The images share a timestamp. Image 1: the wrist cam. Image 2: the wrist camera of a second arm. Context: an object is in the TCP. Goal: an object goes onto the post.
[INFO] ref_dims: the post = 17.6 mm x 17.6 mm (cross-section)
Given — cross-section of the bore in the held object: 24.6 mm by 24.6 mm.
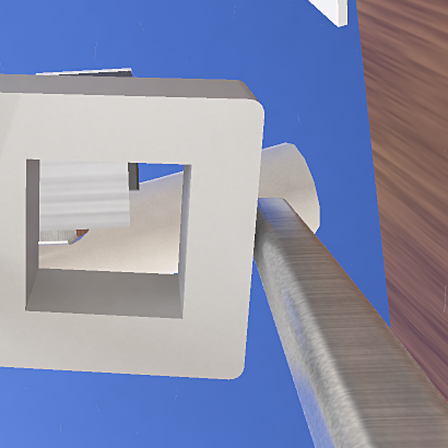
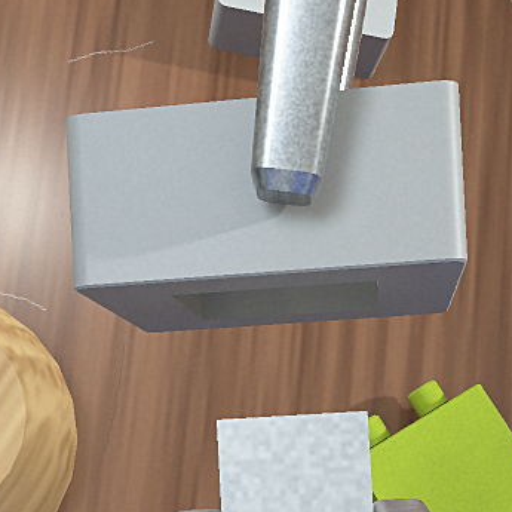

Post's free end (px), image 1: (82, 185)
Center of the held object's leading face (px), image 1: (109, 204)
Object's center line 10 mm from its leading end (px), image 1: (107, 221)
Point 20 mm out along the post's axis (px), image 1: (80, 214)
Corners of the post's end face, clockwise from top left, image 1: (33, 142), (126, 137), (130, 227), (39, 231)
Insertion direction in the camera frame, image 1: [0.05, -0.27, 0.96]
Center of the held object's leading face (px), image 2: (281, 302)
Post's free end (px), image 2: (292, 422)
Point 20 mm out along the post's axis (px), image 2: (283, 263)
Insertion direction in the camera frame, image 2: [0.05, 1.00, -0.05]
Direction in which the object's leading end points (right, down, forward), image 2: [0.05, 1.00, 0.00]
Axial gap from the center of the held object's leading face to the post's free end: 16.0 mm
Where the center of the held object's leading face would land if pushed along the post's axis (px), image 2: (288, 426)
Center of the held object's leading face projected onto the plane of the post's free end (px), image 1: (108, 181)
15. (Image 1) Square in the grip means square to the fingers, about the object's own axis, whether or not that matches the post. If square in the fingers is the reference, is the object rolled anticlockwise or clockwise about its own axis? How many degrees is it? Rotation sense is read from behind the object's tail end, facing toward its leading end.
4° clockwise
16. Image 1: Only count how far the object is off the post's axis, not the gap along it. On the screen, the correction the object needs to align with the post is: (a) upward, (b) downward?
(b) downward
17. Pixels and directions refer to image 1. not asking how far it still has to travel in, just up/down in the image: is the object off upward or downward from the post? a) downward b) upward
b
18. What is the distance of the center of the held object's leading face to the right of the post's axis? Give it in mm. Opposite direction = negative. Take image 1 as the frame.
+5.0
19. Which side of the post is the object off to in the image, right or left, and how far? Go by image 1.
Right, 5.0 mm
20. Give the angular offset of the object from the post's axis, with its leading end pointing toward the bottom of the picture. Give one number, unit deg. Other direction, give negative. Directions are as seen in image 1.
0
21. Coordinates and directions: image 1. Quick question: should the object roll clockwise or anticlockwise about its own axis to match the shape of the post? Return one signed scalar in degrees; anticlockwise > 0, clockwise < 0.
+4
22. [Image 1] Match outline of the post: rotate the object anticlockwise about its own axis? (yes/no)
Yes
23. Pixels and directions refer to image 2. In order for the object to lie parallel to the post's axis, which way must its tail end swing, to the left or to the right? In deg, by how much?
0°
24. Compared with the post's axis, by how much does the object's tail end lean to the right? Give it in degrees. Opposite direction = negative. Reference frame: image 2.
0
